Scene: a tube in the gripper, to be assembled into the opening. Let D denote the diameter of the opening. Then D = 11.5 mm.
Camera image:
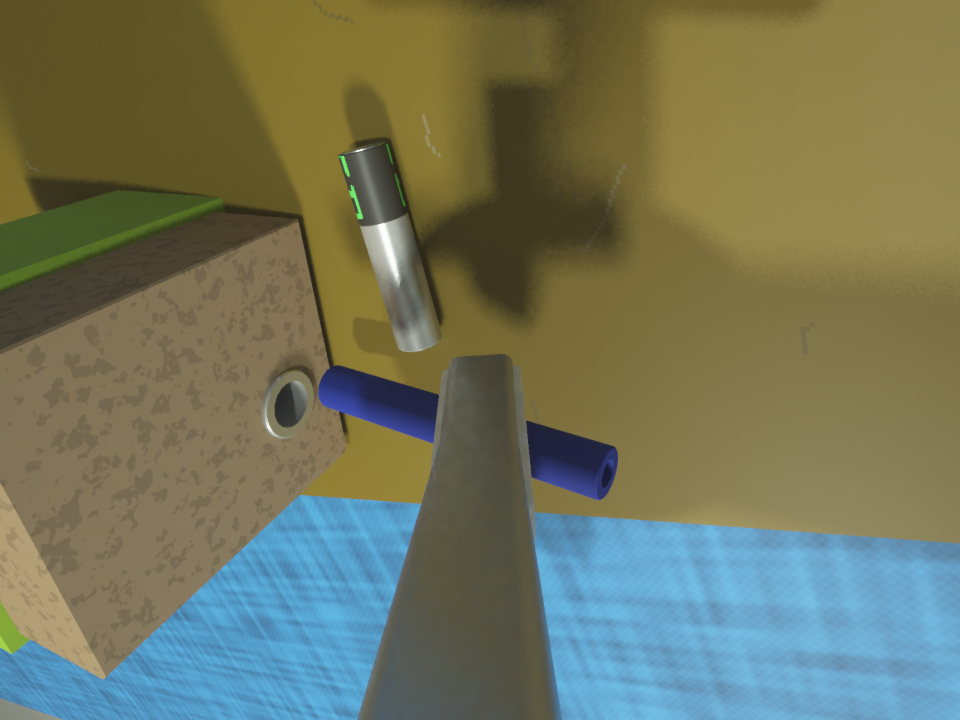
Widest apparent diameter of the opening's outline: 48 px
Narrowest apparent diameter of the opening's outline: 31 px
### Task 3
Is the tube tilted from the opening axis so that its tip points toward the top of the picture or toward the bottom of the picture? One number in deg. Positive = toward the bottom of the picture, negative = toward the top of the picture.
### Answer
-4
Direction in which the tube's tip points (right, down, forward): [-0.84, -0.21, 0.50]
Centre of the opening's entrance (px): (291, 404)
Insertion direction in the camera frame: [-0.90, -0.15, 0.42]
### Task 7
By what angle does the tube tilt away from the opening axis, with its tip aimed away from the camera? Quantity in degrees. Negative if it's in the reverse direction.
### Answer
5
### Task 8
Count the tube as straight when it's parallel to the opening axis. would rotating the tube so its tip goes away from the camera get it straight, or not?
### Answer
no
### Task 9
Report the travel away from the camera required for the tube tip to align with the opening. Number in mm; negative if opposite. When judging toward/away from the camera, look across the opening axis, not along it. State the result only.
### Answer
9.2
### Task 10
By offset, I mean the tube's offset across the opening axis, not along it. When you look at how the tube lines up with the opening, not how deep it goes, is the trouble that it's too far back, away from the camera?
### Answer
No
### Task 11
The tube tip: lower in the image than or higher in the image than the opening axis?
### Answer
Higher
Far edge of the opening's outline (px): (306, 407)
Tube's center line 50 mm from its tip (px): (535, 450)
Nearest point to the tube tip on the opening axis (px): (351, 418)
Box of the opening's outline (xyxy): [274, 381, 307, 427]
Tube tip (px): (334, 386)
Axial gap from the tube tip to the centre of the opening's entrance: 17.9 mm
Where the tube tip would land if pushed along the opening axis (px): (272, 373)
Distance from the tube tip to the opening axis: 11.1 mm
